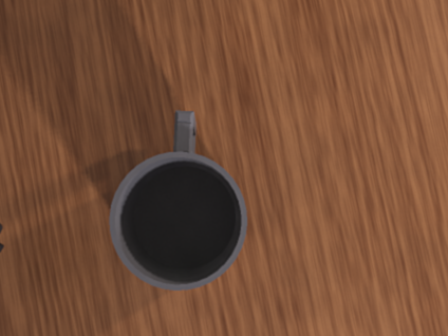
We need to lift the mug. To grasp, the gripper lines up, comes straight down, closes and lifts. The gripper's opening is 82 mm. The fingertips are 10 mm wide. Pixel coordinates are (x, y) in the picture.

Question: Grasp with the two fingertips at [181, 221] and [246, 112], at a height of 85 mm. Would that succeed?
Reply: No
